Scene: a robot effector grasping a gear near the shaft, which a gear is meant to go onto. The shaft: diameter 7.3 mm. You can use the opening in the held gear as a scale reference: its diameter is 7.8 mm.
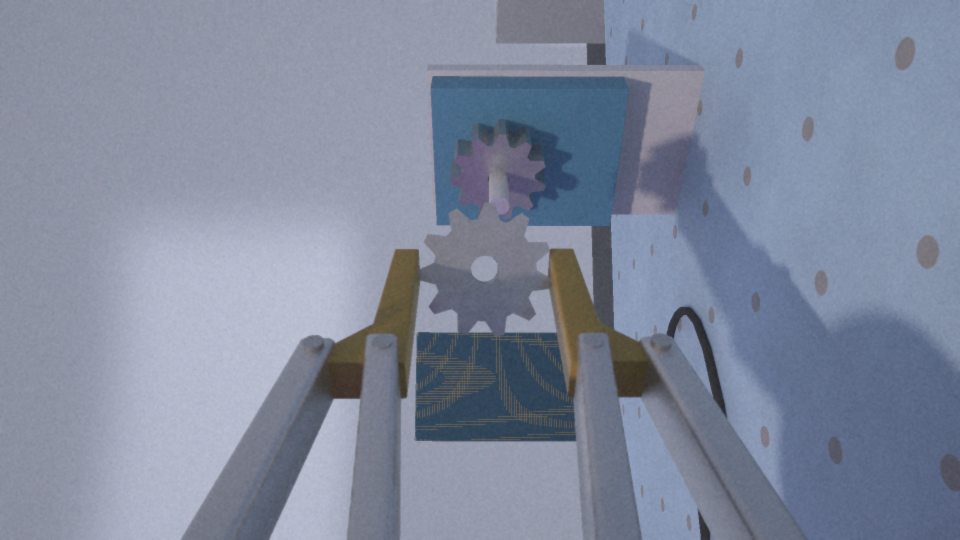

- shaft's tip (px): (499, 206)
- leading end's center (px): (484, 268)
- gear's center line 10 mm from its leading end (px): (484, 269)
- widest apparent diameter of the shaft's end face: 20 px
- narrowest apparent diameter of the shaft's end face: 17 px
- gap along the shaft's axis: 48.2 mm
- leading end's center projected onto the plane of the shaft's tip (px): (484, 185)
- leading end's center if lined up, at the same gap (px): (502, 290)
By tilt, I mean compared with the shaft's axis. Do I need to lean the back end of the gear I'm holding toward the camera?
No.
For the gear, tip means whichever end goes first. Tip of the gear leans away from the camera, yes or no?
Yes
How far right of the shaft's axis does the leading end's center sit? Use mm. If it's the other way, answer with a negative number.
-5.2
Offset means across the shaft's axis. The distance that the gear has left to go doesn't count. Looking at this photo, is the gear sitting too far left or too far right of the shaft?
It's sitting too far left.
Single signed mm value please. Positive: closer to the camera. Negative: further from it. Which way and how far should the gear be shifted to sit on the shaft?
-8.6
